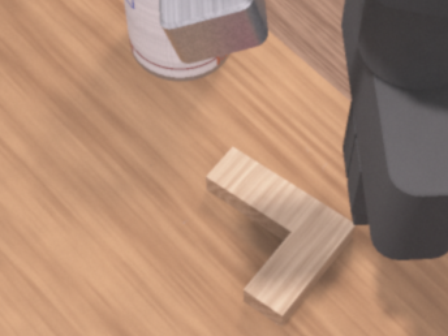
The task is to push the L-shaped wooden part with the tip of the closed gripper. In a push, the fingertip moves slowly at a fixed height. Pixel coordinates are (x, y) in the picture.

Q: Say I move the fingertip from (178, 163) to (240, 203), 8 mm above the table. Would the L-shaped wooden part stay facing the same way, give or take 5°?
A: Yes
